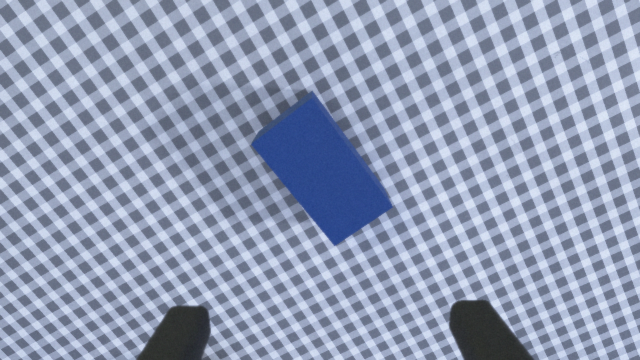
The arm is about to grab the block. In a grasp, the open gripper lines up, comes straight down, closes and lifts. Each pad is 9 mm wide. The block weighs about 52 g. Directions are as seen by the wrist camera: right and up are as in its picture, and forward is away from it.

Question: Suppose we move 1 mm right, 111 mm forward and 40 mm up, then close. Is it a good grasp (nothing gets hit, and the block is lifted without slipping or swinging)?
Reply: Yes.

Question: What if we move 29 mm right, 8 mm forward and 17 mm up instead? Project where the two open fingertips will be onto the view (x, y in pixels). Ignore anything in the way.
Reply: (332, 245) and (554, 241)

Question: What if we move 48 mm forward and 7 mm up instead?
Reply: (246, 255) and (406, 252)

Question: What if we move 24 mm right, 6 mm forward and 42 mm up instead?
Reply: (311, 144) and (536, 140)

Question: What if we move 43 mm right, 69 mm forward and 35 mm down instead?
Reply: (363, 349) and (503, 346)
